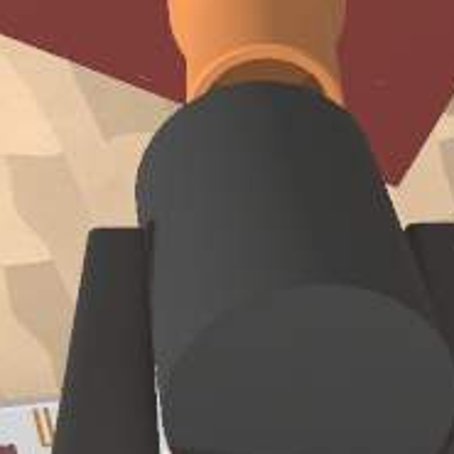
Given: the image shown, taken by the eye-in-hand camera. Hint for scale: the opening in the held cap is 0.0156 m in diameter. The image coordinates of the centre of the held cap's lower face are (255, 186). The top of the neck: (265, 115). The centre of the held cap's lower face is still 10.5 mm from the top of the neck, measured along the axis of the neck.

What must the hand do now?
Tilt the held cap's tail end 5° to the left, pivoting on its leading end. Shift the held cap 1 mm to the right and 1 mm toward the viewer. Then push it straight on.
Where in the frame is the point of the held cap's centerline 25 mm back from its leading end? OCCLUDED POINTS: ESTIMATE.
(299, 365)
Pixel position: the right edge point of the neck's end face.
(345, 109)
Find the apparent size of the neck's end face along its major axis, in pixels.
159 px
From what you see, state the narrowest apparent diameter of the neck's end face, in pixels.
136 px
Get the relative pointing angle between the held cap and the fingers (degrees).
27°
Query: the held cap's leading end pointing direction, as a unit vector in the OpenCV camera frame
[-0.04, -0.48, 0.88]
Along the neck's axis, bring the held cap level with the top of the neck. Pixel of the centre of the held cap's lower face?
(251, 123)
